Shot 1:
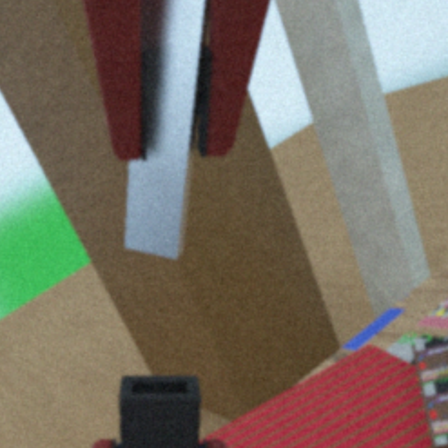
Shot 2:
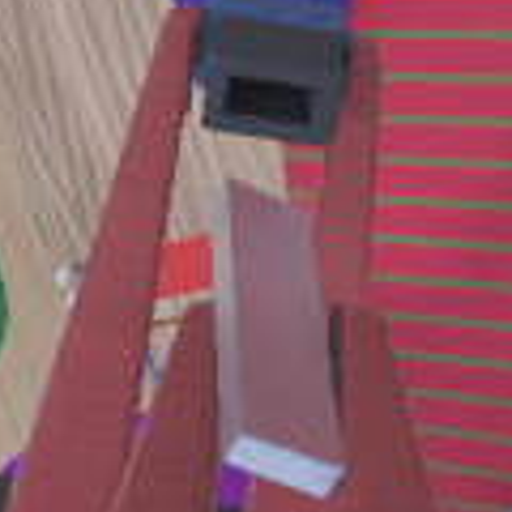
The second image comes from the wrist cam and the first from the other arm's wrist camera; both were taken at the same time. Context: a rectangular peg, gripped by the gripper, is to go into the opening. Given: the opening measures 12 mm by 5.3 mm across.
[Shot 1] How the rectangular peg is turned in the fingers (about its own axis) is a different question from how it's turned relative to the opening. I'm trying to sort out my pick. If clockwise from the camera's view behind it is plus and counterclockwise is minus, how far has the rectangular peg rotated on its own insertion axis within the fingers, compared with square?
28°

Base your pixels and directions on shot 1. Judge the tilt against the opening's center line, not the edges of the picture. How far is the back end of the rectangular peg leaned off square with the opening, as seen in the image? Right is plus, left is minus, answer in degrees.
5°

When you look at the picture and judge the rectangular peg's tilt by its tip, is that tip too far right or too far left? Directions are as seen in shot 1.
The tip is too far left.

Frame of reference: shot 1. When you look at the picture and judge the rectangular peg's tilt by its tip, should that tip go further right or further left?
The tip should go further right.

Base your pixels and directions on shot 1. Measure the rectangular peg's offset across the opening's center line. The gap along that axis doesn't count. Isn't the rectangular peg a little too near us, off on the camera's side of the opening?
Yes

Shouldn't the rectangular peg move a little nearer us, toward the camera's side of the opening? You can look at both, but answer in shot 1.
No

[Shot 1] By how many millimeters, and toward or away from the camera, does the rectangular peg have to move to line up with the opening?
1.3 mm away from the camera.

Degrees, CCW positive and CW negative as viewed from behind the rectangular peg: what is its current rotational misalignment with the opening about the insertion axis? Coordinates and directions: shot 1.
-19°

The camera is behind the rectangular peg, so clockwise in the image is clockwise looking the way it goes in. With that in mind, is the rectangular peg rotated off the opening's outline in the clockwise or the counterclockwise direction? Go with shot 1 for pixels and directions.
It's rotated off in the clockwise direction.

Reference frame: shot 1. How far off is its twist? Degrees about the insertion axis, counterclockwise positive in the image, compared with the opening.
-19

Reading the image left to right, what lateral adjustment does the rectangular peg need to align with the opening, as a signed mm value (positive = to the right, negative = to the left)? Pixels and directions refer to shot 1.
+1.2 mm

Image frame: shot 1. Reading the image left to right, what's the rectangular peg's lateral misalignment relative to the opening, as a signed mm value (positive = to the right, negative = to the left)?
-1.2 mm

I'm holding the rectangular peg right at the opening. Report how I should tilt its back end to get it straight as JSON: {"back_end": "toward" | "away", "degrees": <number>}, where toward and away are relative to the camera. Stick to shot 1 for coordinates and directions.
{"back_end": "away", "degrees": 8}

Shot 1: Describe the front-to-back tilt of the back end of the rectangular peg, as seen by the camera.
Leaning toward the camera
